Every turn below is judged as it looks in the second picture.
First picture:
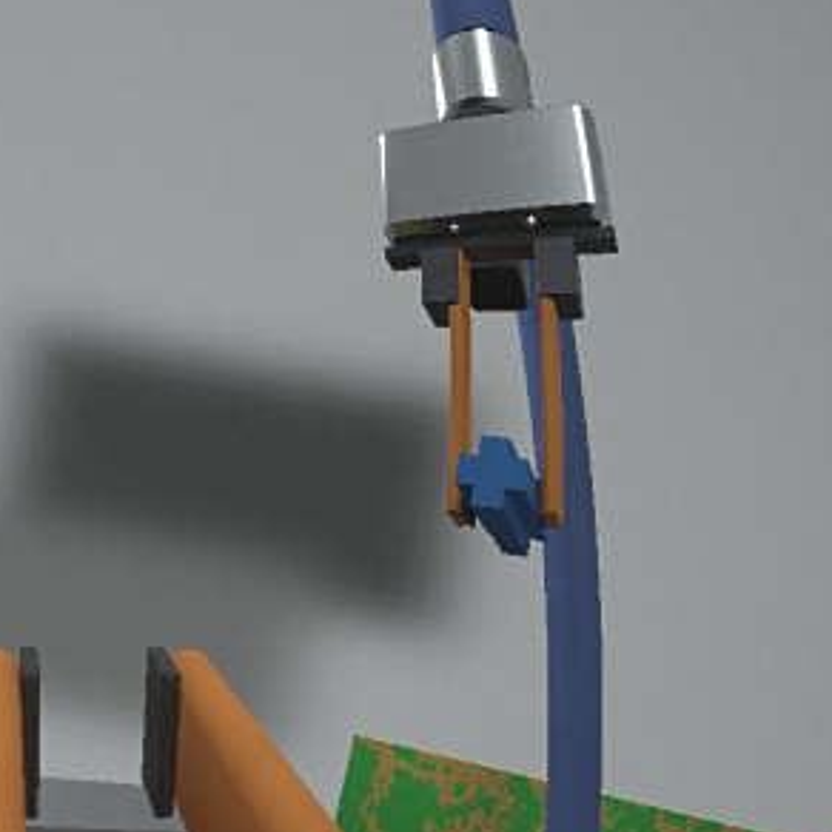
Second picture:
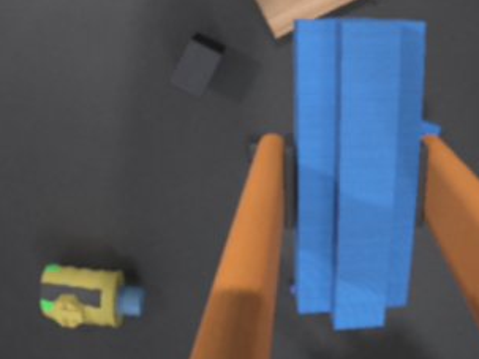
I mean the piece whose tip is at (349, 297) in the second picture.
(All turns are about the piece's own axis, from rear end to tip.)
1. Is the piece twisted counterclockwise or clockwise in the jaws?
Counterclockwise
